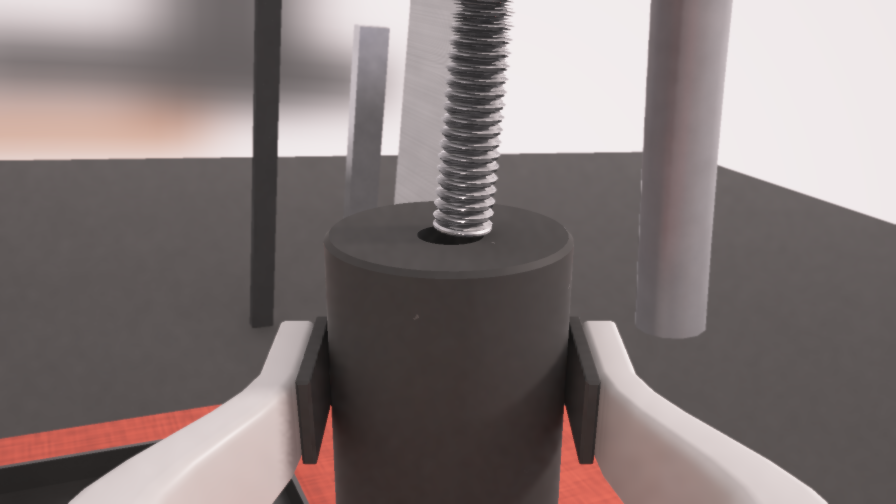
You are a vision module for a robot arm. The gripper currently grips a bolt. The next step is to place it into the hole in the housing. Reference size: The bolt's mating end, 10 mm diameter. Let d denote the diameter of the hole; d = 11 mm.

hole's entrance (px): (450, 234)
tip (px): (461, 228)
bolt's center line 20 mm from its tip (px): (473, 106)
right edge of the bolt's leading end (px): (490, 230)
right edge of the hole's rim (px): (484, 235)
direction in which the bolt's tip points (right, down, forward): [-0.09, 0.93, 0.35]
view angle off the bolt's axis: 71 degrees

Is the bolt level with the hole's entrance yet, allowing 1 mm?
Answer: yes
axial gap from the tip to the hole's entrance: 1 mm
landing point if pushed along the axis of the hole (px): (461, 232)

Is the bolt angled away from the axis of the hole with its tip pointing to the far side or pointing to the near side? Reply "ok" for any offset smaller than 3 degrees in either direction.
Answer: ok

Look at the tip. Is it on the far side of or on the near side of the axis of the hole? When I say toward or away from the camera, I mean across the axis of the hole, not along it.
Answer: far side

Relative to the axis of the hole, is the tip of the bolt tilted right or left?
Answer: left
